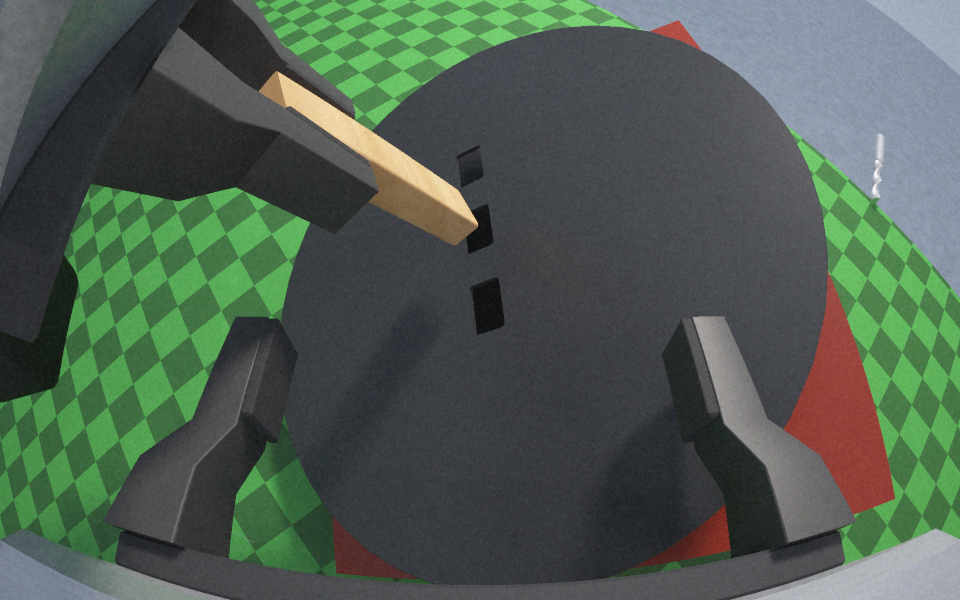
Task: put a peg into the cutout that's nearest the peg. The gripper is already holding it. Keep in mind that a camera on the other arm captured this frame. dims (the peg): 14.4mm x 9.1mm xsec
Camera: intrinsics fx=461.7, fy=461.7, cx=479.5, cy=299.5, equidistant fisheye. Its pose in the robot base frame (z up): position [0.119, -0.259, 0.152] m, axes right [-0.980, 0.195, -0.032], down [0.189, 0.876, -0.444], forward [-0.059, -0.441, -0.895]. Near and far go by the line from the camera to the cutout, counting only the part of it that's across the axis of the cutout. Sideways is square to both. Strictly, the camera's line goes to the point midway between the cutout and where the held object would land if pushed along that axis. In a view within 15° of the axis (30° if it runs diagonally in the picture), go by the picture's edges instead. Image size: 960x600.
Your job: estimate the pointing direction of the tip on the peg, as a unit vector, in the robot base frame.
[-0.50, -0.11, -0.86]
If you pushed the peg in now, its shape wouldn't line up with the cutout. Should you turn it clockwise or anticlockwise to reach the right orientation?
Turn it clockwise.
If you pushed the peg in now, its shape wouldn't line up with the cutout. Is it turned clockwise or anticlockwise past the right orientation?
It's turned anticlockwise past it.
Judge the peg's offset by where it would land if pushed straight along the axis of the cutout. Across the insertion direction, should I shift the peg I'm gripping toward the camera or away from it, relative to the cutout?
I should shift it away from the camera.
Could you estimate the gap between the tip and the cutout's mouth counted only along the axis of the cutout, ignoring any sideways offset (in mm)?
13.4 mm
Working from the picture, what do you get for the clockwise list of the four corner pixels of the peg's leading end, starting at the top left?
[433, 209], [457, 188], [479, 225], [453, 247]
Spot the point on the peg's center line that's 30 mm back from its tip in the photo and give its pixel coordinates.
[381, 173]
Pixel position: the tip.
[455, 217]
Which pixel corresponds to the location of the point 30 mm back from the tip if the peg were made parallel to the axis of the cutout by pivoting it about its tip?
[381, 156]
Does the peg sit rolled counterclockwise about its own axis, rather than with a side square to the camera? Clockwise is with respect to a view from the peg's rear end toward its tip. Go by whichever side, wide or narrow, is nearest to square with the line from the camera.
no
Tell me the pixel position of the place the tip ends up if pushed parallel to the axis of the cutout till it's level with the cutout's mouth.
[481, 238]
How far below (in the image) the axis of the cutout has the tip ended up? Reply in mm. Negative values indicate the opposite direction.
1.5
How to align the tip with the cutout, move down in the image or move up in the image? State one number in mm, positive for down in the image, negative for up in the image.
-1.5
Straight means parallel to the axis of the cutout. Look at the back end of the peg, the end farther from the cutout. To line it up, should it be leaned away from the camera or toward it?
Away
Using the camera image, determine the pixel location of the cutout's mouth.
[477, 228]
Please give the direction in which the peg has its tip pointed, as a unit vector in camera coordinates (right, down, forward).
[0.50, 0.19, 0.85]
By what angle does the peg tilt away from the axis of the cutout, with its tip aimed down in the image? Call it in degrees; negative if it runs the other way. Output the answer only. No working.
-5.2
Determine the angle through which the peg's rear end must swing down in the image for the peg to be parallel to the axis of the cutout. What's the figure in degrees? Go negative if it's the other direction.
-5.2
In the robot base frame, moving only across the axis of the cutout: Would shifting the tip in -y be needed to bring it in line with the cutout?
yes
